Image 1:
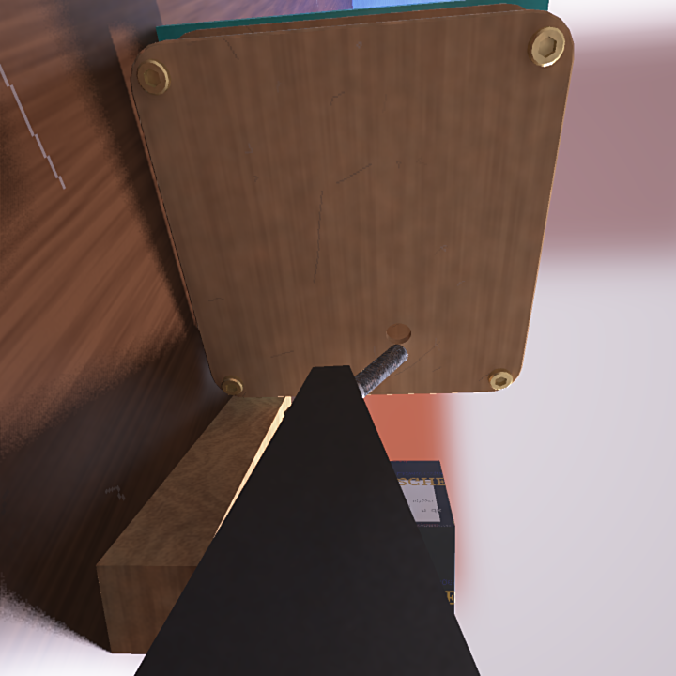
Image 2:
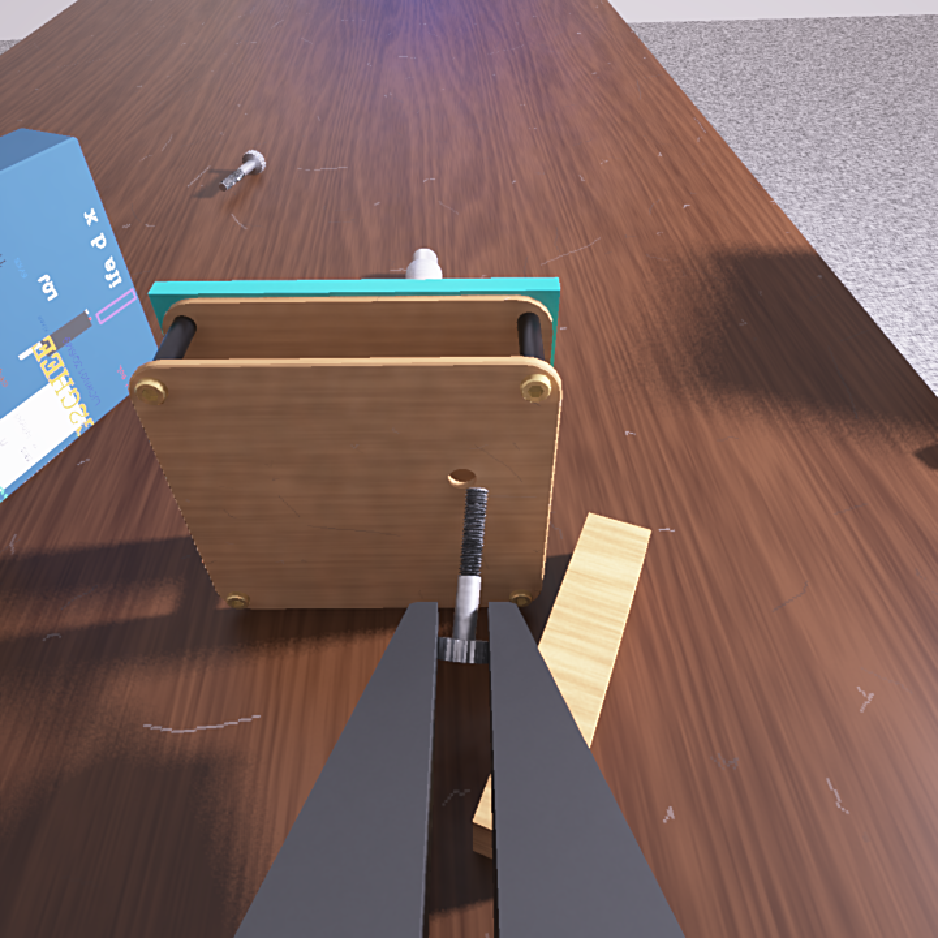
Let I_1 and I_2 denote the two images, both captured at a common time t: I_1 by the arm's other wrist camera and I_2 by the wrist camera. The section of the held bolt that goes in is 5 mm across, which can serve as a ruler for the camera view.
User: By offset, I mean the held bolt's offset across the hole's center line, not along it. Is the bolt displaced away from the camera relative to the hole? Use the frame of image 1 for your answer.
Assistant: Yes

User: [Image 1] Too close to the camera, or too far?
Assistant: Too far.

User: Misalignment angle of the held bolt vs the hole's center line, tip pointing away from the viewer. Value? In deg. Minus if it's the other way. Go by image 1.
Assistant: 8.7

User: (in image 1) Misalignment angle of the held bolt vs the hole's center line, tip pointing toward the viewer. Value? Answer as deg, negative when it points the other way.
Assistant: -8.7

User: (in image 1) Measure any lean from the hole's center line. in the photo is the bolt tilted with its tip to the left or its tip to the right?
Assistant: right

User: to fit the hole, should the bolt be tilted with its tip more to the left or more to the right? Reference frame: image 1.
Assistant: left
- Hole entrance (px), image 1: [398, 333]
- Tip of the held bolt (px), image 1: [399, 352]
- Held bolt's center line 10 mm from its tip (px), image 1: [377, 371]
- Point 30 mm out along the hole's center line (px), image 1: [405, 420]
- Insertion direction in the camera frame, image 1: [0.05, -0.58, 0.81]
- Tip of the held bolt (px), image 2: [477, 489]
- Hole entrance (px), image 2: [462, 478]
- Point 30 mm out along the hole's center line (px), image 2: [461, 591]
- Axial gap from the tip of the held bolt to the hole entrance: 3 mm
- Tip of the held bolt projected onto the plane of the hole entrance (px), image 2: [477, 478]
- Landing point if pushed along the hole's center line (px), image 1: [398, 344]
